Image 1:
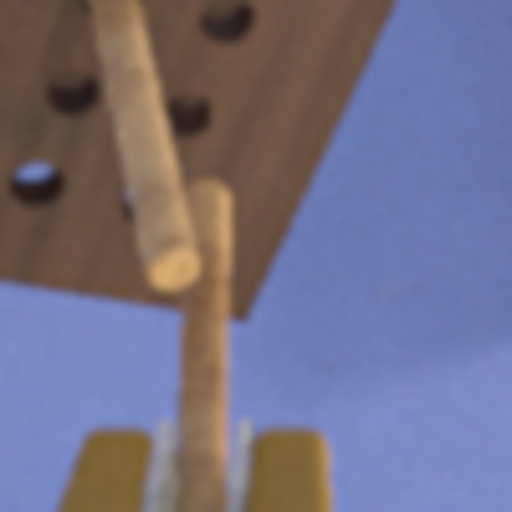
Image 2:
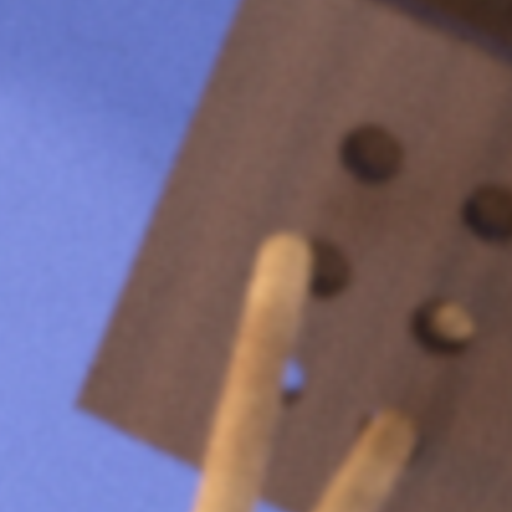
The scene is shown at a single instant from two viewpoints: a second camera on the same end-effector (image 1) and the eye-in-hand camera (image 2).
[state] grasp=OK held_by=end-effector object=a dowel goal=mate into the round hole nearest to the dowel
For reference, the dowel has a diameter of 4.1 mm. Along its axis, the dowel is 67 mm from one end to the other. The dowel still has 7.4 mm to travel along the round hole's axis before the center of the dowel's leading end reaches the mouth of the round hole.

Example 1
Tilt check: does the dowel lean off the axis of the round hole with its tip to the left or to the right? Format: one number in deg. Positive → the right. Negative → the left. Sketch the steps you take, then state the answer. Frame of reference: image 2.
Tip at (287, 255)
30 mm back along its center line: (237, 457)
If it were straight, that would be at (169, 397)
The difference has a component of 63.6 px to the right
At about 13.61 px/mm, that's 63.6 / 13.61 = 4.7 mm
Its tail end leans asin(4.7 / 30) = 9° that way, so its tip points to the left
So: -9
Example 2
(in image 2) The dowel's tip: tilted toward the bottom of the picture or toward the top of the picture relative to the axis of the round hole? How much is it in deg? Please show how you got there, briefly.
Tip at (287, 255)
30 mm back along its center line: (237, 457)
If it were straight, that would be at (169, 397)
The difference has a component of 57.1 px toward the bottom of the picture
At about 13.08 px/mm, that's 57.1 / 13.08 = 4.4 mm
Its tail end leans asin(4.4 / 30) = 8° that way, so its tip points toward the top of the picture
So: 8 degrees up
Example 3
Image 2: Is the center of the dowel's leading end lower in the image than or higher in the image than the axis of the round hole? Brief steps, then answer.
Tip at (287, 255), round hole at (320, 270)
Gap along the axis ≈ 7.4 mm
Pushed straight in, it lands at (312, 225)
Its miss has a component of 43.8 px toward the top of the picture
Scale that way ≈ 11.2 px/mm
Offset = 43.8 / 11.2 = 3.9 mm
So: Higher
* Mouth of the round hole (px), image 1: (186, 117)
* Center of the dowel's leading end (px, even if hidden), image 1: (207, 196)
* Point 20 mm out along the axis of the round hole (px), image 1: (219, 250)
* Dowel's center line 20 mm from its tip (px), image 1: (204, 314)
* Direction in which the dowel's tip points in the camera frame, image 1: [-0.07, -0.45, 0.89]
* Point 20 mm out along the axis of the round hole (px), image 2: (251, 358)
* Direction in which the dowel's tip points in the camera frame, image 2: [0.07, -0.42, 0.90]
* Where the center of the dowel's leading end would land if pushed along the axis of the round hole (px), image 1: (195, 148)
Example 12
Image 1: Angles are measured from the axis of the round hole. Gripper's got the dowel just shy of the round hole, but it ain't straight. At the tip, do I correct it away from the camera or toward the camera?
Toward
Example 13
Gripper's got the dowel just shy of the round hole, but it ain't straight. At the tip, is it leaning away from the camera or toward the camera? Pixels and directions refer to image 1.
Away
